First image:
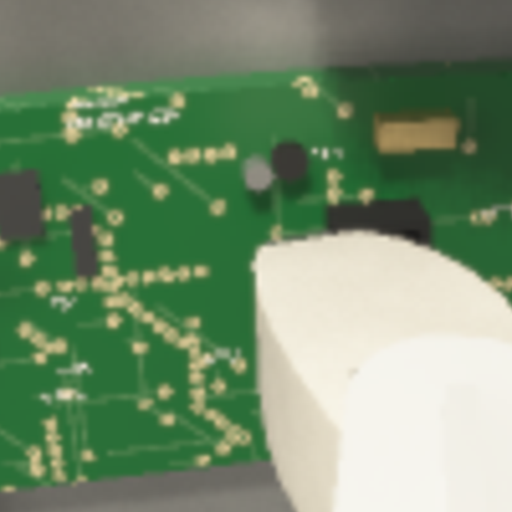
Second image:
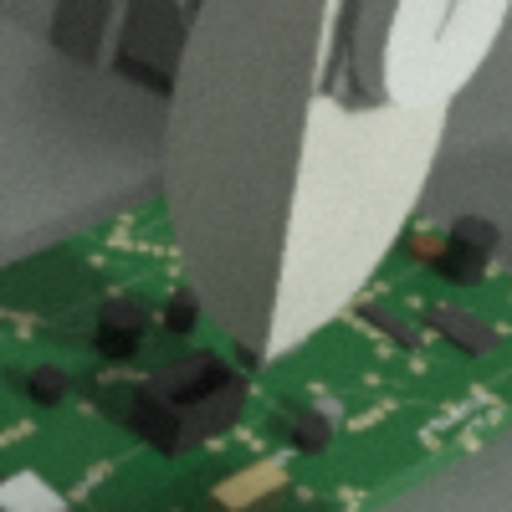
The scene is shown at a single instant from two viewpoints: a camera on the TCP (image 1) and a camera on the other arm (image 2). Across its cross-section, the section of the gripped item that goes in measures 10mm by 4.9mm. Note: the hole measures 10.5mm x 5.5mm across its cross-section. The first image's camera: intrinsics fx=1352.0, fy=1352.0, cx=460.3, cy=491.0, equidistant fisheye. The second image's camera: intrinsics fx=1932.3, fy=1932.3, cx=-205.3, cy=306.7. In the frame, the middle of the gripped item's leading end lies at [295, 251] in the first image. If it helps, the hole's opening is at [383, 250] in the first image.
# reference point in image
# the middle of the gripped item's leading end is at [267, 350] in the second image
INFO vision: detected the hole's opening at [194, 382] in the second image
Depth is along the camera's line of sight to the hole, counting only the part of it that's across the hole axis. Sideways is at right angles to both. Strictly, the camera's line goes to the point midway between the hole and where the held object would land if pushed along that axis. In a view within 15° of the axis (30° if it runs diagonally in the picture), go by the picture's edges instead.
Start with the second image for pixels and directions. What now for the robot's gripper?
Tilt the gripped item's tail end 6 deg to the right and 7 deg further from the camera, pivoting on its tip. Move the gripped item 7.7 mm to the left and 9.5 mm nearer to the camera. Then slide it straight in.
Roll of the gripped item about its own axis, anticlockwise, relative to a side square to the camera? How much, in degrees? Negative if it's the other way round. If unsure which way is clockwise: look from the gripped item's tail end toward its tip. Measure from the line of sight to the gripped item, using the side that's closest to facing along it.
-36
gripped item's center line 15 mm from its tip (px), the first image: [331, 303]
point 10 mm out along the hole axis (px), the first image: [398, 284]
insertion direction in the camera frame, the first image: [-0.25, -0.58, 0.78]
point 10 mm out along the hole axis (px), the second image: [212, 323]
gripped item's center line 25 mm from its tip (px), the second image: [291, 209]
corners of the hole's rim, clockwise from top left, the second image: [151, 384], [207, 356], [237, 379], [182, 409]
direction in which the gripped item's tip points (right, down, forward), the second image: [0.05, 0.72, 0.70]
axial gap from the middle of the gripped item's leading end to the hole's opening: 0.9 mm
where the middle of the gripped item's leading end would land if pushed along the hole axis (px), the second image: [265, 356]
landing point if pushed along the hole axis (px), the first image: [294, 248]
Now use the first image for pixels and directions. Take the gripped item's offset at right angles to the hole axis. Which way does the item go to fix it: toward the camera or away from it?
Away from the camera, 5.4 mm.
